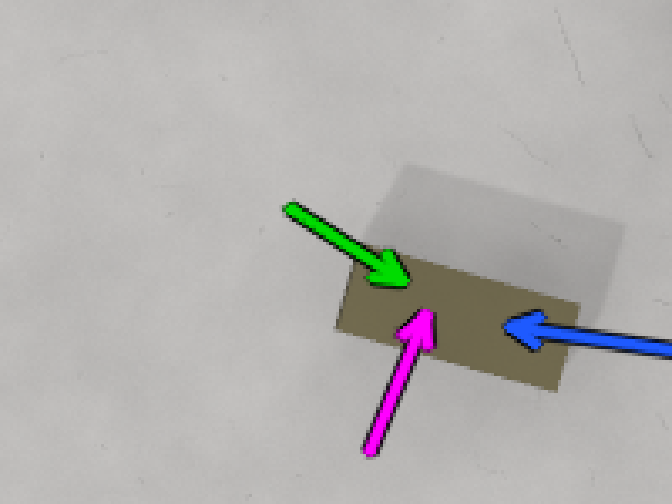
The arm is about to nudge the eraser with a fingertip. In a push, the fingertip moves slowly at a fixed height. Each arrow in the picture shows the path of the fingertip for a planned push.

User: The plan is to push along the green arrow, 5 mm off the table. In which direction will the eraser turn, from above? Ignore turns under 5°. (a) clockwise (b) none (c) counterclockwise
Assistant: b
